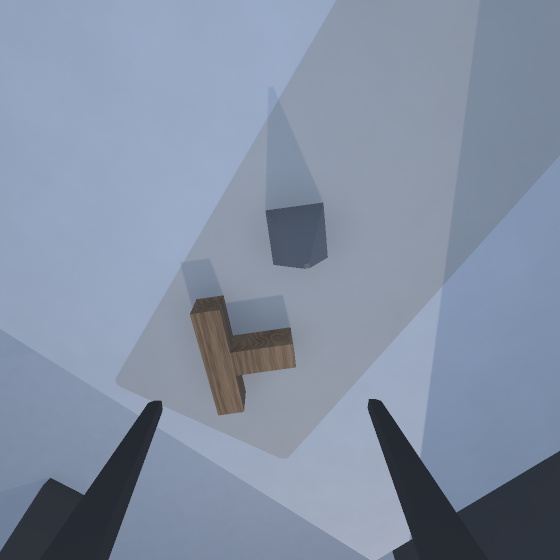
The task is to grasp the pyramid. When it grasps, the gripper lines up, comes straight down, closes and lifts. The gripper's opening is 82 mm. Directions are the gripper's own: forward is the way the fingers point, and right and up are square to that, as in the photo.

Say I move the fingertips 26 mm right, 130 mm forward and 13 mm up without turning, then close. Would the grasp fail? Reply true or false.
false

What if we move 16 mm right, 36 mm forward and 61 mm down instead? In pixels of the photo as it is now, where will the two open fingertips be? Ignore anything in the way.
[222, 444] and [367, 442]

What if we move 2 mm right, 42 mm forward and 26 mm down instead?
[193, 386] and [344, 385]
